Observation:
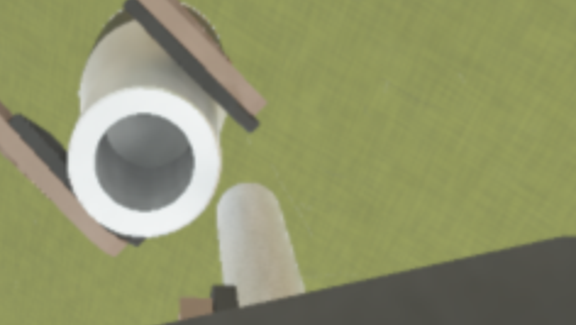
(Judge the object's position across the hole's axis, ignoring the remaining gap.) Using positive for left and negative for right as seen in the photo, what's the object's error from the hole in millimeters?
-13.8 mm

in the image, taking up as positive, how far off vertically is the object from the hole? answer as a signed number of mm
-4.8 mm

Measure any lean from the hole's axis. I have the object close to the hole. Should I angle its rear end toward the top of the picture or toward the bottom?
Bottom

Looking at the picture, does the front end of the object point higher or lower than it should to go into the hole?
lower

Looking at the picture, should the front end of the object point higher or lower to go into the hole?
higher
